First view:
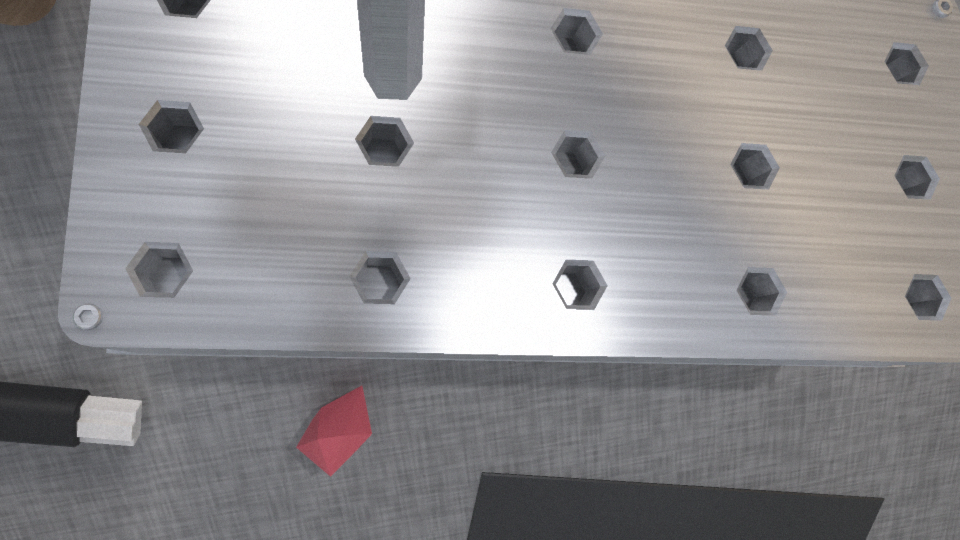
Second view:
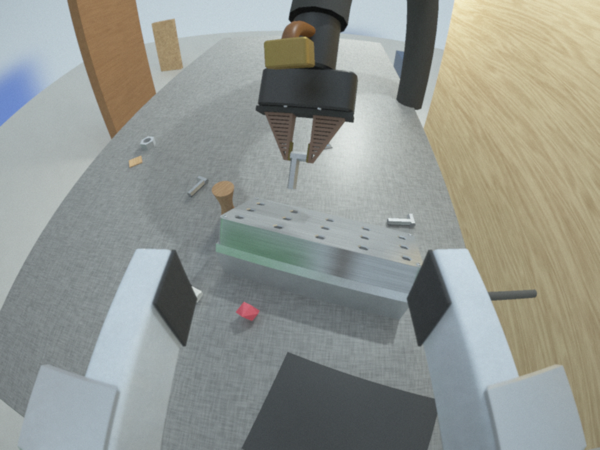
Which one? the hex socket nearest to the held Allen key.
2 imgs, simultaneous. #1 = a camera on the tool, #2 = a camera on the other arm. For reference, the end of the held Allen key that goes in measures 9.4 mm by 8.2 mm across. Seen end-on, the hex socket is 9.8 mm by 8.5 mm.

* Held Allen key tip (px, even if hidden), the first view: (393, 79)
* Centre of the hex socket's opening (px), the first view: (384, 141)
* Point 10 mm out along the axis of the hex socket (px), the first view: (386, 123)
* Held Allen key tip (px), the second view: (291, 189)
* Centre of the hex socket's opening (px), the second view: (287, 218)
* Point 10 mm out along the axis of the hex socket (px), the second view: (288, 209)
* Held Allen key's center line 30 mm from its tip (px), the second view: (295, 160)
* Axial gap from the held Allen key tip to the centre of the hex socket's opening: 32 mm
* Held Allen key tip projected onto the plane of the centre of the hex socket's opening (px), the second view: (286, 218)
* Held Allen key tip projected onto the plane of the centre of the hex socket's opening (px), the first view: (384, 144)
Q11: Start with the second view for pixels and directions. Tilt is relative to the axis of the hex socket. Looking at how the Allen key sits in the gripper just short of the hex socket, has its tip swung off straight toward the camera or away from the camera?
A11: Its tip has swung 10° toward the camera.
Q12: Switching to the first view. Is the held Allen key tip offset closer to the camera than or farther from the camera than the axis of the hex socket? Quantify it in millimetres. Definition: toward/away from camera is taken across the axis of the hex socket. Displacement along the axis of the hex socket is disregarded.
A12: Closer, 1 mm
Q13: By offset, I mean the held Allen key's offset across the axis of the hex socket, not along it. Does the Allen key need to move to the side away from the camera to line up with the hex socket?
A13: Yes
